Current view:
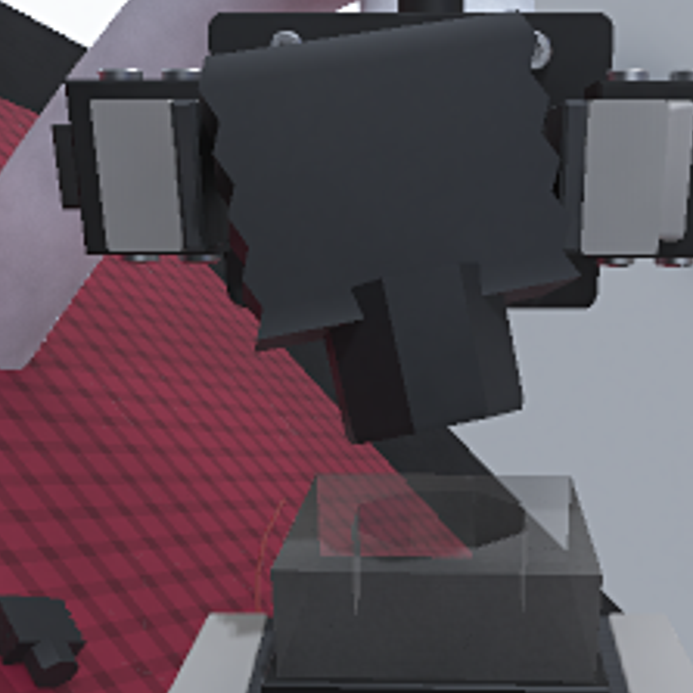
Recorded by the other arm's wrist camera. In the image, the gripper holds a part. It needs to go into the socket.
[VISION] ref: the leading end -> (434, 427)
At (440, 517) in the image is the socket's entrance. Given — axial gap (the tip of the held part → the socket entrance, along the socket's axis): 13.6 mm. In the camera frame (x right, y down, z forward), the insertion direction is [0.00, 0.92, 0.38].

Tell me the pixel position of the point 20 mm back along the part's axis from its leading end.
(392, 223)
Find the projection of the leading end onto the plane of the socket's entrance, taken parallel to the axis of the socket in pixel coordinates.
(434, 553)
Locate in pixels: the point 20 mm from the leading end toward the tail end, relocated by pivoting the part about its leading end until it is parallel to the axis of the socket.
(435, 216)
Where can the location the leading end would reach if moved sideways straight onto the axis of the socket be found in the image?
(440, 401)
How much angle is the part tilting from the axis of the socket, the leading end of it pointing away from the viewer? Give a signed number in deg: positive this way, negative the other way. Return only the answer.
-13
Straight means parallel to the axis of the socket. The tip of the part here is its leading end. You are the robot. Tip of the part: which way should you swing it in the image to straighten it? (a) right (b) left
b
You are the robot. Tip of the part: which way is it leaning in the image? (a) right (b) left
a
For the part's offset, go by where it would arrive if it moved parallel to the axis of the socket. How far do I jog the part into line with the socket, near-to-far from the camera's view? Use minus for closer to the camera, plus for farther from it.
+11 mm
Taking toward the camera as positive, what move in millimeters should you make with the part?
-11 mm
